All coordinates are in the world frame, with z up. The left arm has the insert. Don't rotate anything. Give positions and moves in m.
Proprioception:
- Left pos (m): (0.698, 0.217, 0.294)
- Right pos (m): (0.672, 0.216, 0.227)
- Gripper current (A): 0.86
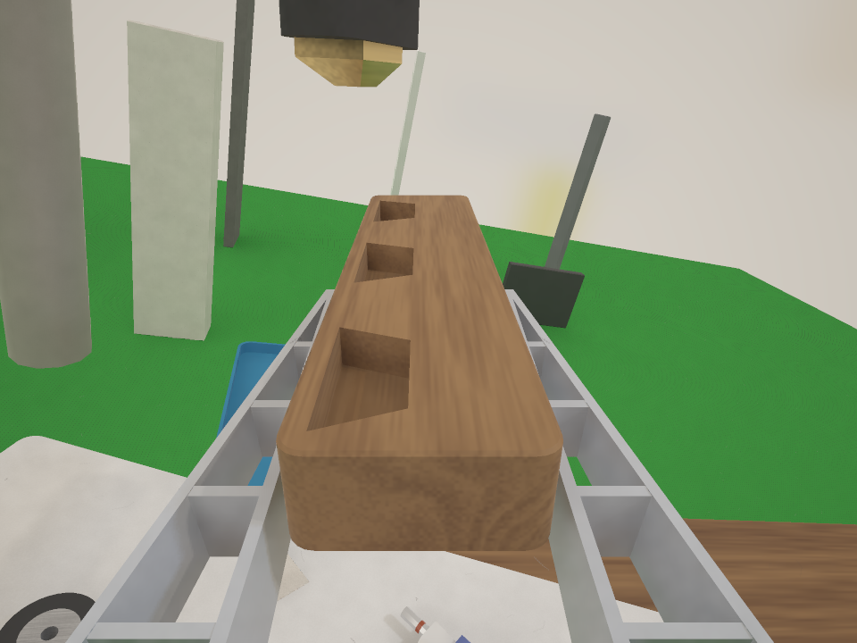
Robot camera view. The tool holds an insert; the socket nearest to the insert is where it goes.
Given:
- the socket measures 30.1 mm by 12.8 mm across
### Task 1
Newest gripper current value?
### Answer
0.86 A
